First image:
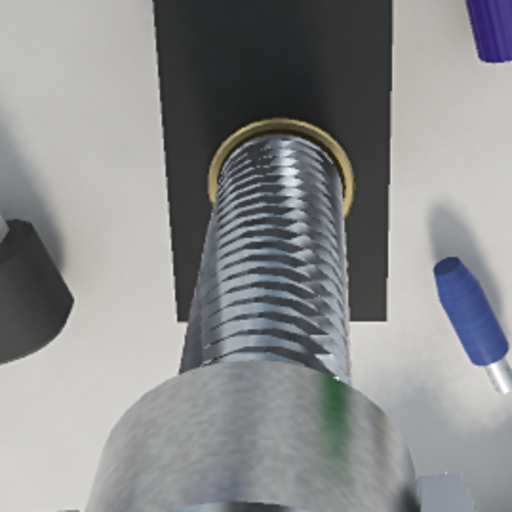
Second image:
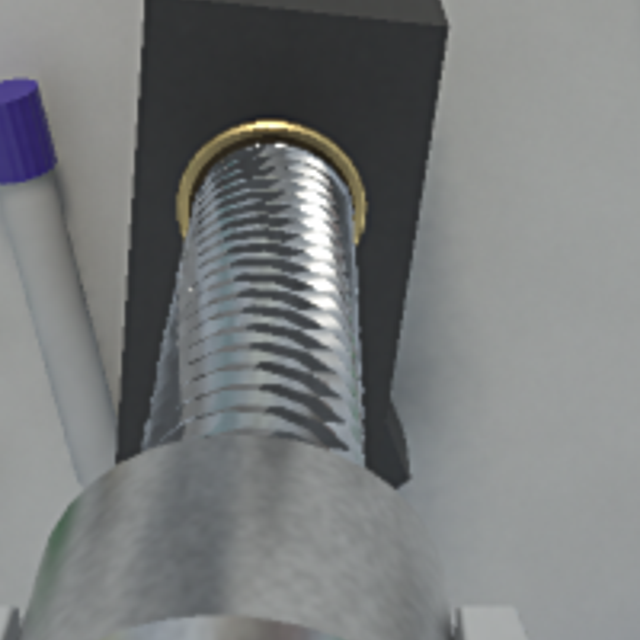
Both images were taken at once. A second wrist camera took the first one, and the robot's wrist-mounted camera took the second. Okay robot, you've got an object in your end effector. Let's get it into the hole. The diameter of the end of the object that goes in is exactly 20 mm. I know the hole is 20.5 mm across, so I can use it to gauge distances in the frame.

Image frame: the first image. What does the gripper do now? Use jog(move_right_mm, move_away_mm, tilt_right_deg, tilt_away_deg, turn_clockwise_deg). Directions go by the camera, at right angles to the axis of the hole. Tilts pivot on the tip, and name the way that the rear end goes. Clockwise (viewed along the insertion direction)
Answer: jog(0.2, 0.1, 0, 0, 0)
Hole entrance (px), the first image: [281, 188]
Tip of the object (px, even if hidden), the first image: [280, 188]
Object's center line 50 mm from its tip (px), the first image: [265, 380]
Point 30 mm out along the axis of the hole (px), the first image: [272, 287]
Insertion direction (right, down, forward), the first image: [0.01, -0.40, 0.92]
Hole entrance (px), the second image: [271, 211]
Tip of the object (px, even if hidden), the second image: [272, 213]
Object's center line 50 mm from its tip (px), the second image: [253, 460]
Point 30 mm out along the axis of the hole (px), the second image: [262, 339]
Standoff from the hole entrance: 0.2 mm
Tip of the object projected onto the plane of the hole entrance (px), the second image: [272, 212]
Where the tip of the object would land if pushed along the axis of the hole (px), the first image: [280, 187]
